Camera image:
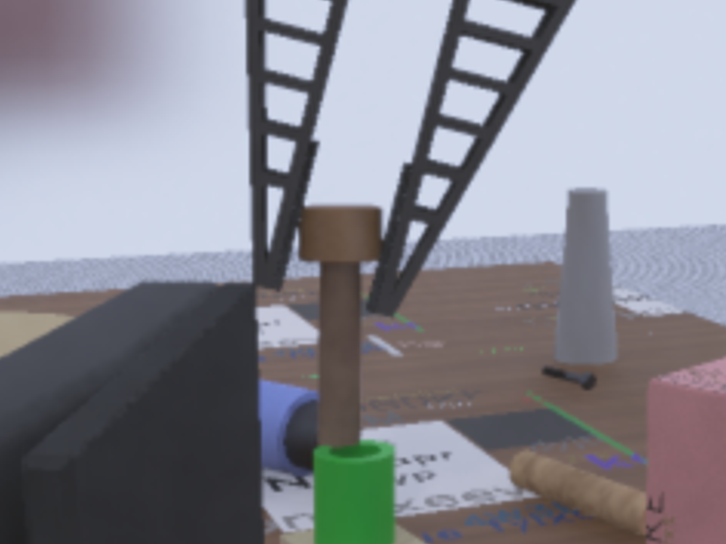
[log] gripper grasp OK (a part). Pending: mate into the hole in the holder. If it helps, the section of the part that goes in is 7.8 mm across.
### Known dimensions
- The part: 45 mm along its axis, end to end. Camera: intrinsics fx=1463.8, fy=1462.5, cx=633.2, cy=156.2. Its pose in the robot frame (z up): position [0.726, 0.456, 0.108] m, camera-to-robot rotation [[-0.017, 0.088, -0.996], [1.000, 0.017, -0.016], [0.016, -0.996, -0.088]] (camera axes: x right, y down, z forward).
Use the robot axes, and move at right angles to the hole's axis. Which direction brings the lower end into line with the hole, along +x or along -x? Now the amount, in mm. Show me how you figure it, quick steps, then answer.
Move right ≈ 2.9 mm, along [-0.21, 0.98, 0.00]
Move to the far side ≈ -4.3 mm, along [-0.98, -0.21, 0.00]
x: 2.9 × -0.21 + -4.3 × -0.98 = 3.6 mm
Answer: +x, 3.6 mm
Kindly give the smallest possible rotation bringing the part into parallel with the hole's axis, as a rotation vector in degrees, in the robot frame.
[-1, 5, 0]
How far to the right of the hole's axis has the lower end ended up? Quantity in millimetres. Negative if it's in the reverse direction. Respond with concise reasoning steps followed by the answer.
Lower end at [339, 442], hole at [355, 450]
Gap along the axis ≈ 0.4 mm
Pushed straight in, it lands at [339, 444]
Its miss has a component of 15.6 px left
Scale that way ≈ 5.45 px/mm
Offset = 15.6 / 5.45 = 2.9 mm
Answer: -2.9
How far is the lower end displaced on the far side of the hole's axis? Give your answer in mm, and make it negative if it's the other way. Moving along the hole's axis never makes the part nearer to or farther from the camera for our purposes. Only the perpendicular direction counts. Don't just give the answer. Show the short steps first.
Lower end at [339, 442], hole at [355, 450]
Gap along the axis ≈ 0.4 mm
Pushed straight in, it lands at [339, 444]
Its miss has a component of 6.6 px to the far side
Scale that way ≈ 1.51 px/mm
Offset = 6.6 / 1.51 = 4.4 mm
Answer: 4.4
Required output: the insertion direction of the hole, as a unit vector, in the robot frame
[0.00, 0.00, -1.00]
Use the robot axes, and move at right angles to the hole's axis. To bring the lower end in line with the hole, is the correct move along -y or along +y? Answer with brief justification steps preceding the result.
Move right ≈ 2.9 mm, along [-0.21, 0.98, 0.00]
Move to the far side ≈ -4.3 mm, along [-0.98, -0.21, 0.00]
y: 2.9 × 0.98 + -4.3 × -0.21 = 3.7 mm
Answer: +y
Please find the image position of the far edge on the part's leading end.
[339, 438]
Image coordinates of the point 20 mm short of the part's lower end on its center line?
[340, 336]
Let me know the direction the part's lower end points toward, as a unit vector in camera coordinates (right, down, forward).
[-0.01, 1.00, 0.01]
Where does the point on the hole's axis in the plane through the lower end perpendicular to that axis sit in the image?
[355, 448]
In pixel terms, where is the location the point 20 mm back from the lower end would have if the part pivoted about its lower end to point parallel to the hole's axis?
[339, 337]
